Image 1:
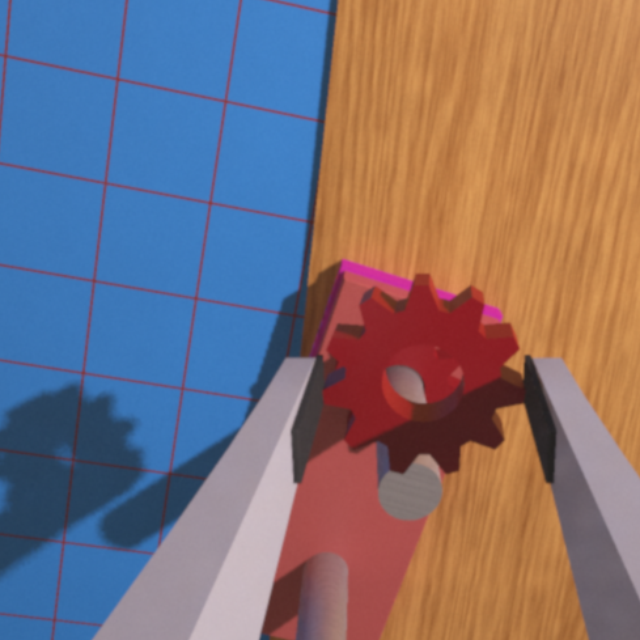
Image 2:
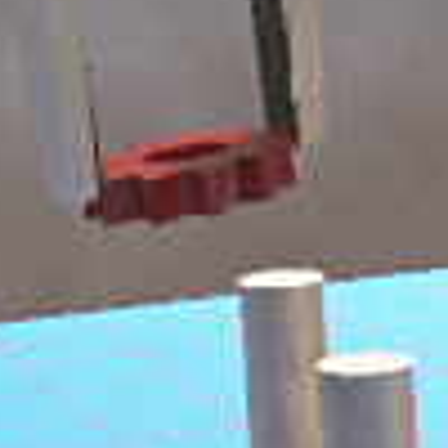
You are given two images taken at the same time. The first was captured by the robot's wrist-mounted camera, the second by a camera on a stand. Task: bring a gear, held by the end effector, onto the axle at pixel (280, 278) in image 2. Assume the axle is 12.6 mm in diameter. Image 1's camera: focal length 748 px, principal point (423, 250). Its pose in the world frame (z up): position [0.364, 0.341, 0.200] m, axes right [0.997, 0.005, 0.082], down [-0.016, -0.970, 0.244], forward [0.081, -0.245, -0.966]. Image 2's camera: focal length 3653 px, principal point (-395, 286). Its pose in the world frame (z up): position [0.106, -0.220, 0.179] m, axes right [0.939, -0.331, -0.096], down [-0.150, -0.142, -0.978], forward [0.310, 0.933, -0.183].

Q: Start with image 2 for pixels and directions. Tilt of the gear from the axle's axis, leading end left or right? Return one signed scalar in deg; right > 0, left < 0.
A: +6
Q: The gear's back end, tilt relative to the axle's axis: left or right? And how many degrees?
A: 6° left
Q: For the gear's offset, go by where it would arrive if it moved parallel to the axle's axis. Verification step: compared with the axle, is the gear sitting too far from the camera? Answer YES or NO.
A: YES
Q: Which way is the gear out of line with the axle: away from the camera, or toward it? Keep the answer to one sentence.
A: It is out of line away from the camera.
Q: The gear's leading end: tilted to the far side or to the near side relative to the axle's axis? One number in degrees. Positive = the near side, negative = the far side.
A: -2
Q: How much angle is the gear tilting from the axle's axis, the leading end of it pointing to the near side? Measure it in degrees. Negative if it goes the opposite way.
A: -2
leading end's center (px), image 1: (424, 367)
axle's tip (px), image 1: (410, 492)
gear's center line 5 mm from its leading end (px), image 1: (423, 378)
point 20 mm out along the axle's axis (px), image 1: (418, 557)
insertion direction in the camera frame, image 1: [-0.08, -0.24, 0.97]
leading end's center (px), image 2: (192, 197)
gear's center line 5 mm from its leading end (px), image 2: (187, 167)
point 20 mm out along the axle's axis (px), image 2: (272, 147)
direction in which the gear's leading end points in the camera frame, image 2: [0.21, 0.96, 0.20]
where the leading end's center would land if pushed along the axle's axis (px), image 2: (196, 250)
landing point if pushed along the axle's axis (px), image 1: (420, 349)
